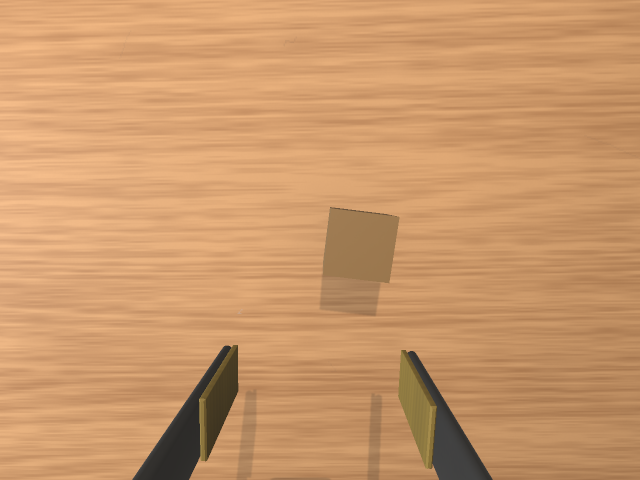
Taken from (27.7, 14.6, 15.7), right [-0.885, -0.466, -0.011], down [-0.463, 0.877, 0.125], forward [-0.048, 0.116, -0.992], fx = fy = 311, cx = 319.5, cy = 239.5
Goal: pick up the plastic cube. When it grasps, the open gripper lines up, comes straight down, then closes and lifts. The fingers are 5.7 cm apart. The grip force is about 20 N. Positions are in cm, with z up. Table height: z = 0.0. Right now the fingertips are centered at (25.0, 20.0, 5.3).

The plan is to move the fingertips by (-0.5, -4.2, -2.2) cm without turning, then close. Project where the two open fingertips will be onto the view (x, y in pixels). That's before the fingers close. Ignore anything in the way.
(309, 259) and (448, 263)

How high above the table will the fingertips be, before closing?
3.1 cm

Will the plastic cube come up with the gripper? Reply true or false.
false

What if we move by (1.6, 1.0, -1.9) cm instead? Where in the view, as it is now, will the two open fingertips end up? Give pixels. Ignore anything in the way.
(205, 346) and (342, 350)

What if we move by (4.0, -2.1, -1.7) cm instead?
(180, 256) and (325, 260)
